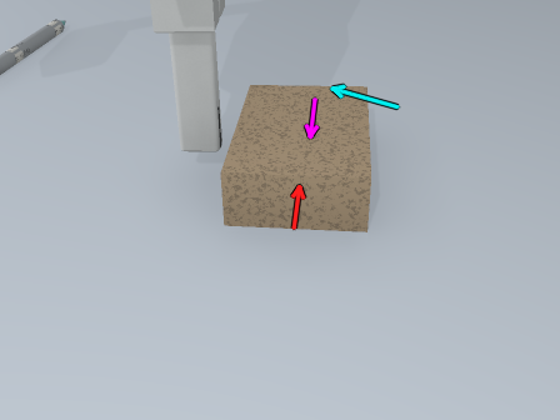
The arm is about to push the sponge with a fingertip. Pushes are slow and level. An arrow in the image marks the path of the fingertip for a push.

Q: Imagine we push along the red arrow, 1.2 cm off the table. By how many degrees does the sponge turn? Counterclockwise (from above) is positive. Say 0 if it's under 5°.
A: 0

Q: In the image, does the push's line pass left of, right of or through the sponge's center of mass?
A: Through it

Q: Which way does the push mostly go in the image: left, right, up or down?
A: up

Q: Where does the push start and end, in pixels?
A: From (294, 227) to (299, 186)
